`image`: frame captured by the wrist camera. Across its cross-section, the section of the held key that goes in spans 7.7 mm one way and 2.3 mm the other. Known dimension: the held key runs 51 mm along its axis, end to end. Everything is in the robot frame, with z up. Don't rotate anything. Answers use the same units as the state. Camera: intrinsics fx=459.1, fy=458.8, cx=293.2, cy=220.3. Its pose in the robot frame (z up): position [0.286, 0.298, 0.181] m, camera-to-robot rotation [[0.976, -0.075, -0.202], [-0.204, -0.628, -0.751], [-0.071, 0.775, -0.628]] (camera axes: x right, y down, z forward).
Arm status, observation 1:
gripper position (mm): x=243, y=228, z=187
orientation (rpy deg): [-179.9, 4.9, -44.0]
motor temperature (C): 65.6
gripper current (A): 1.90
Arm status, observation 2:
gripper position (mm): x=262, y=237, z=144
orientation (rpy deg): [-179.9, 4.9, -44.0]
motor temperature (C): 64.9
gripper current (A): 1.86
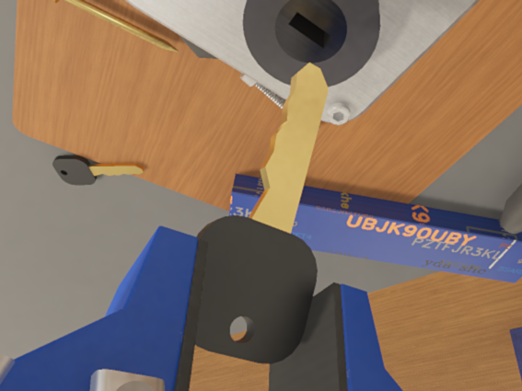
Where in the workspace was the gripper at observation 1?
x=243, y=228, z=187
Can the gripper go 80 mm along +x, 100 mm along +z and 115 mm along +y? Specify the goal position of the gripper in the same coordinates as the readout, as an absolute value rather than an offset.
x=342, y=352, z=244
